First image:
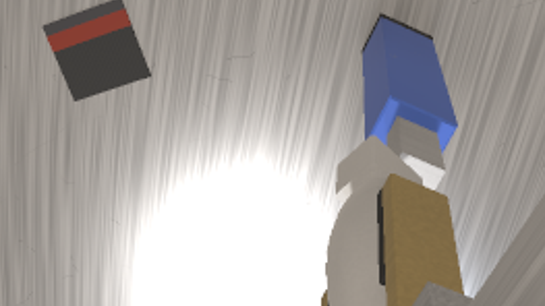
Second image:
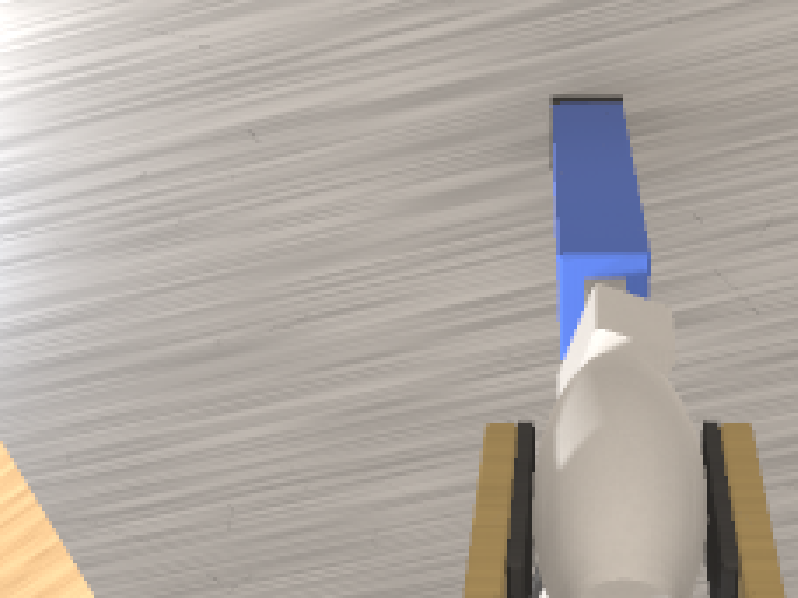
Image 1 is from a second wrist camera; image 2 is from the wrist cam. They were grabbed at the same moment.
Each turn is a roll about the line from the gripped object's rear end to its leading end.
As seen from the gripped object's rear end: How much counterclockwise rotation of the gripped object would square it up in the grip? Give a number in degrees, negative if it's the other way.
20
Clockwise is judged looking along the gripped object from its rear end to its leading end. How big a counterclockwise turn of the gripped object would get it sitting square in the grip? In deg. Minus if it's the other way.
20
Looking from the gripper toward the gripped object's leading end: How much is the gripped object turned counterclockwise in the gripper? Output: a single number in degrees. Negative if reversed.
-20
